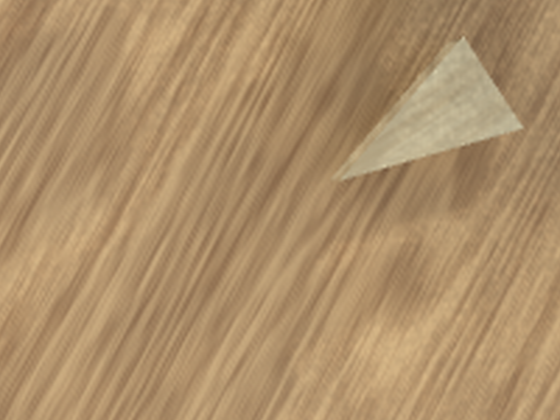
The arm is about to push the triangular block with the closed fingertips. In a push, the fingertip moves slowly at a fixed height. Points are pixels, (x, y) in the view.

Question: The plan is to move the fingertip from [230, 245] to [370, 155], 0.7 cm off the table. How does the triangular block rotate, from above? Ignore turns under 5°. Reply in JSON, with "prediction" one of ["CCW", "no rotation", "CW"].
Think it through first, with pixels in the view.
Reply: In the view, it goes mostly right.
The center of mass is at [433, 116].
The push's line passes through the center of mass.
Pushing right, through the center of mass, slides it with almost no turn.
Answer: {"prediction": "no rotation"}
